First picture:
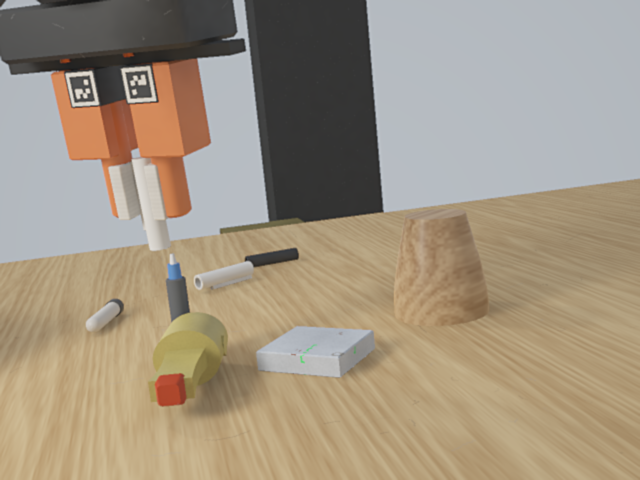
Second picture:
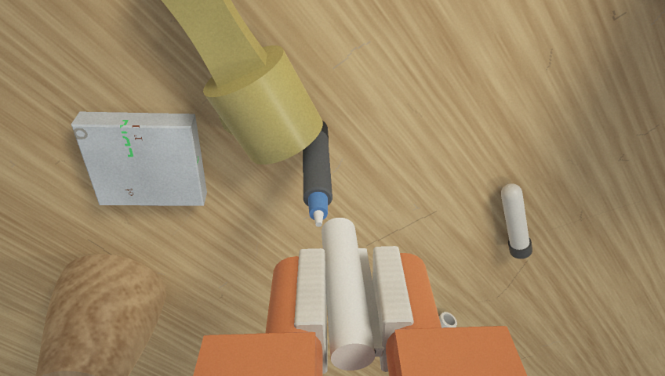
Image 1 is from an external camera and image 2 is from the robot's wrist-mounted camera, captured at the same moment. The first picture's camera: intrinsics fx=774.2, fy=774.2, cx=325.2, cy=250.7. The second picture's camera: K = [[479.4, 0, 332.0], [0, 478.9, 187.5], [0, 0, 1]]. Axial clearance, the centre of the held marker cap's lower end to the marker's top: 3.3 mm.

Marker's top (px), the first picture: (172, 254)
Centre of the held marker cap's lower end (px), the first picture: (160, 247)
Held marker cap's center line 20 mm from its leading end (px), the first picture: (152, 208)
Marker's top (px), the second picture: (318, 224)
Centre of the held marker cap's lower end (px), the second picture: (338, 230)
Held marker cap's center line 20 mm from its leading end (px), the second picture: (343, 277)
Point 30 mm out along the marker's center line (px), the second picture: (322, 303)
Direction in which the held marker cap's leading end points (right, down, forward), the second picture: [-0.07, -0.58, 0.81]
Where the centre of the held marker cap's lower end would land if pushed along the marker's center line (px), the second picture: (337, 222)
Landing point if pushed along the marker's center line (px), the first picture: (161, 254)
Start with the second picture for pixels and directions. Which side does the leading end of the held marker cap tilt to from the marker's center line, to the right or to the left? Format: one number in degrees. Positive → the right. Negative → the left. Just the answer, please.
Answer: -1
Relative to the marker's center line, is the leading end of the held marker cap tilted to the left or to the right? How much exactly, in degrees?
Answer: 1 deg left
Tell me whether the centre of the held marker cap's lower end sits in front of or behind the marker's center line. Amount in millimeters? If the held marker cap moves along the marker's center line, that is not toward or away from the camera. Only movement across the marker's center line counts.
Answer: 0.3 mm in front
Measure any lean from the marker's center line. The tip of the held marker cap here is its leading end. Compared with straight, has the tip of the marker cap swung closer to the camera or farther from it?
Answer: farther
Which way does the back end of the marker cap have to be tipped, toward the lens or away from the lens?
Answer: Away from the lens
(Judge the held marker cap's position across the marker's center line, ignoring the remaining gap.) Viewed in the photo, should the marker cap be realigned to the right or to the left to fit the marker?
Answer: Left
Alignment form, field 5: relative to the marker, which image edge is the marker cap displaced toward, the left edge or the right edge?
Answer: Right edge
